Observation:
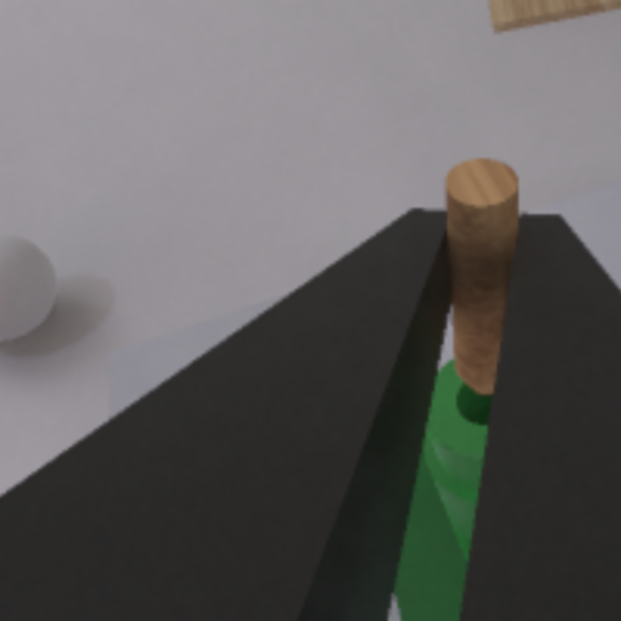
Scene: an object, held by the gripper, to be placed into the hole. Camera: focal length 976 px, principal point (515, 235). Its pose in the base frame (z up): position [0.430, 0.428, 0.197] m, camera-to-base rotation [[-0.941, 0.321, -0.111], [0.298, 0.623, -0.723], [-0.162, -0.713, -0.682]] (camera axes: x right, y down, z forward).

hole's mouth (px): (489, 396)
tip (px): (485, 386)
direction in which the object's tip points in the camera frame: [-0.01, 0.73, 0.69]
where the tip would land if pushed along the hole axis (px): (489, 398)
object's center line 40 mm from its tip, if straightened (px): (429, 199)

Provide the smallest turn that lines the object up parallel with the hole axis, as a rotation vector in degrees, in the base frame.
[3, 9, 0]

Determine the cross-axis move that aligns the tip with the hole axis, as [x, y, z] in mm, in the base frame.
[-0.1, -0.3, 0.0]

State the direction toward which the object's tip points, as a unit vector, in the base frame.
[0.16, -0.05, -0.99]

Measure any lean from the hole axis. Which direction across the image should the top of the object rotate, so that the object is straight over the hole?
Left
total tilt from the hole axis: 10°
